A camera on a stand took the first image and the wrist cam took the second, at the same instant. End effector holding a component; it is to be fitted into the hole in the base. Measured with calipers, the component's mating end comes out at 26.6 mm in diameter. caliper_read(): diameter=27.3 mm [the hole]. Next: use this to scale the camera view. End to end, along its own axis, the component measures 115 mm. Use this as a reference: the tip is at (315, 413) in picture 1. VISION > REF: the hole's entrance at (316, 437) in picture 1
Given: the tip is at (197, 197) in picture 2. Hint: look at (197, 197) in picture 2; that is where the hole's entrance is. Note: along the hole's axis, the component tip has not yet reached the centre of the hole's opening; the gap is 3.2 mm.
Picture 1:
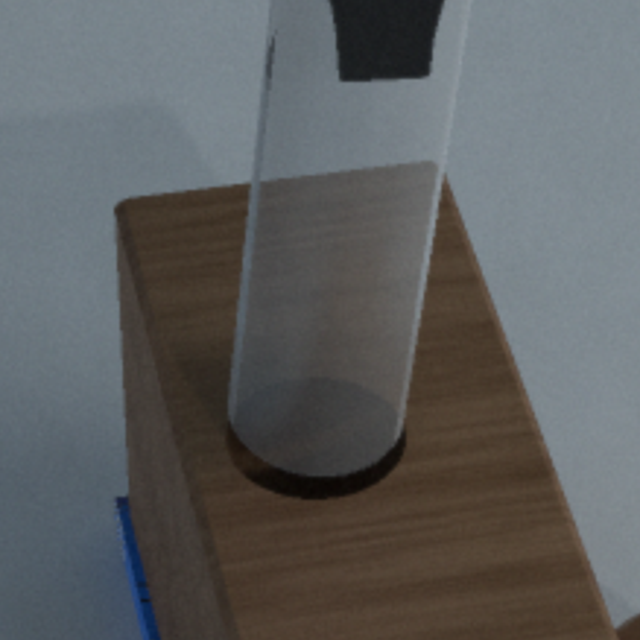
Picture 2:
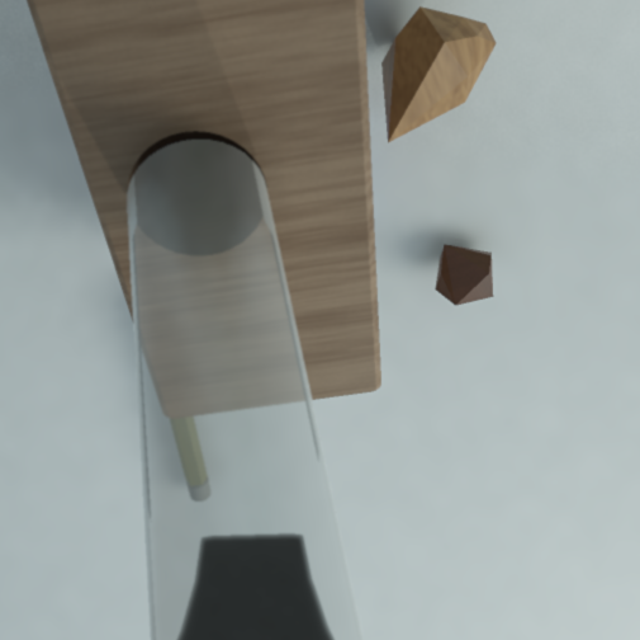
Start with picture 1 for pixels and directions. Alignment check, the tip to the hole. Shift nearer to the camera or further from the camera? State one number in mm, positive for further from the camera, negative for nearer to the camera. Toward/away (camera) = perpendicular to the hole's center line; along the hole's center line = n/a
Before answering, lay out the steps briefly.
Picture 1: tip at (315, 413), hole at (316, 437)
Picture 2: tip at (197, 197), hole at (197, 197)
Let g be the gap along the axis, d the offset away from picture 1's camera, and s the offset to the right in picture 1
s ≈ -0.1 mm
In picture 1 it looks 3.5 mm out along the axis: 0.73 g + 0.68 d = 3.5
In picture 2 it looks 0.1 mm out along the axis: 0.52 g - 0.86 d = 0.1
Solving: g = 3.1 mm, d = 1.8 mm
Final answer: -1.8
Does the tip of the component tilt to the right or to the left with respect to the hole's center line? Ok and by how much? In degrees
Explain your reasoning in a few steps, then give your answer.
Tip at (315, 413)
50 mm back along its center line: (346, 180)
If it were straight, that would be at (315, 153)
The difference has a component of 31.4 px to the right
At about 7.11 px/mm, that's 31.4 / 7.11 = 4.4 mm
Its back end leans asin(4.4 / 50) = 5° that way, so its tip points to the left
Final answer: 5 degrees left
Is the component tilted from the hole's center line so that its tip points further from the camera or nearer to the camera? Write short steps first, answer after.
If it were straight, the component would be seen about 47° from end-on
It's seen about 42° from end-on
Its back end leans 47 - 42 = 5° nearer to the camera, so its tip points further from the camera
Final answer: further
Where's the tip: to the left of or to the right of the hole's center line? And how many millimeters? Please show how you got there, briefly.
Tip at (315, 413), hole at (316, 437)
Gap along the axis ≈ 3.2 mm
Pushed straight in, it lands at (315, 429)
Its miss has a component of 0.7 px to the left
Scale that way ≈ 6.63 px/mm
Offset = 0.7 / 6.63 = 0.1 mm
Final answer: 0.1 mm left
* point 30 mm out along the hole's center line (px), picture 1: (315, 286)
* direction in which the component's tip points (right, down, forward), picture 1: [-0.15, 0.66, 0.74]
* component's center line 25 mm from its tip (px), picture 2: (209, 289)
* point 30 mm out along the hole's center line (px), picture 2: (197, 292)
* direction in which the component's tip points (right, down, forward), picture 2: [-0.12, -0.80, 0.59]
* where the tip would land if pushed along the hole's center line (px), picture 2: (197, 189)
